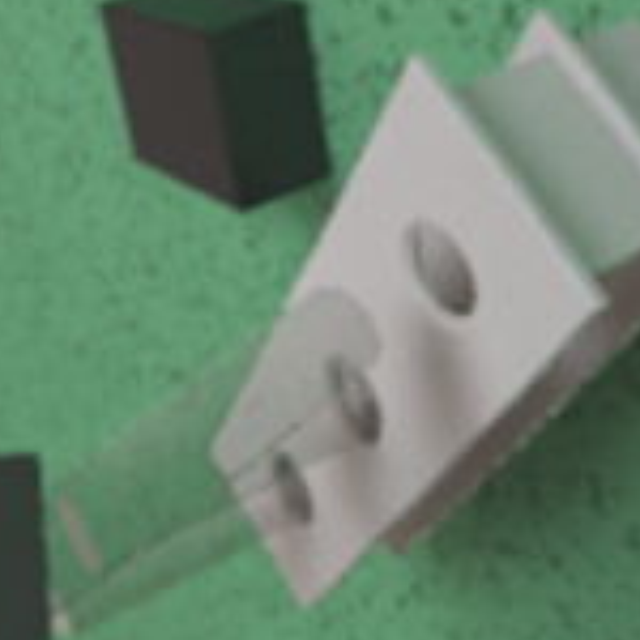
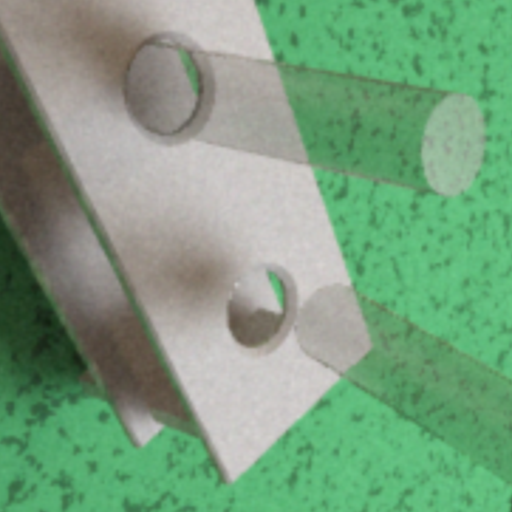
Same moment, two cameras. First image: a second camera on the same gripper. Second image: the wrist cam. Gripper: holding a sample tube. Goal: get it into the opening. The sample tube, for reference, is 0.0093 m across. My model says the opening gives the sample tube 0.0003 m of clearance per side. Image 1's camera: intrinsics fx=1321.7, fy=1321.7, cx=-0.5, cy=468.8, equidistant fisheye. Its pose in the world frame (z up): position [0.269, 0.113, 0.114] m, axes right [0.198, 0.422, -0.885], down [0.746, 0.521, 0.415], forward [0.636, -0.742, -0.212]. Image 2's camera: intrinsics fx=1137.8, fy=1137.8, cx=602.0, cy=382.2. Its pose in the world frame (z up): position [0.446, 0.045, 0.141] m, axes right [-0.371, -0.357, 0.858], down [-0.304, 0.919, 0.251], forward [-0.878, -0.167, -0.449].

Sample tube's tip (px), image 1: (347, 325)
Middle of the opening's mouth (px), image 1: (438, 276)
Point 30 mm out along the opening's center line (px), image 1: (183, 397)
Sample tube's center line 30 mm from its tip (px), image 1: (117, 501)
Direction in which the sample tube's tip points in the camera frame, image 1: [0.77, -0.55, 0.31]
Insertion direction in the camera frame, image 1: [0.88, -0.42, 0.21]
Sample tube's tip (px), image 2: (324, 318)
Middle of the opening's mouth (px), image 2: (263, 310)
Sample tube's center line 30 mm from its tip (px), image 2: (506, 428)
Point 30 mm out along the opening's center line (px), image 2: (460, 371)
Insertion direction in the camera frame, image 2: [-0.86, -0.25, 0.45]
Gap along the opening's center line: 11 mm
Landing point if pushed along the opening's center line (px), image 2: (258, 298)
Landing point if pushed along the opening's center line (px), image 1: (431, 285)
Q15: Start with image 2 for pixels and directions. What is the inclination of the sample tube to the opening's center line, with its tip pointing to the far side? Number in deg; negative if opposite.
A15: 5
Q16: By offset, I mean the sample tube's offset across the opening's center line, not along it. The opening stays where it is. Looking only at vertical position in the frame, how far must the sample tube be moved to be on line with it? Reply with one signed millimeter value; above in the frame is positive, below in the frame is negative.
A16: -1 mm
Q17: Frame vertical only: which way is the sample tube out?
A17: Toward the top
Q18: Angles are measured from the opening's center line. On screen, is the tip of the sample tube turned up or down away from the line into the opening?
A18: up
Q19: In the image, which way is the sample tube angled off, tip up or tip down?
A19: Tip up
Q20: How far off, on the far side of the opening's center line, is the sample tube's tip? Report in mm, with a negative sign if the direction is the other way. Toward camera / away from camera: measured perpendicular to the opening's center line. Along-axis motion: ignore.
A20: -1
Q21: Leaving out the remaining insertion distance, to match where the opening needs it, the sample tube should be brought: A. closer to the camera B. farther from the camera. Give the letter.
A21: B
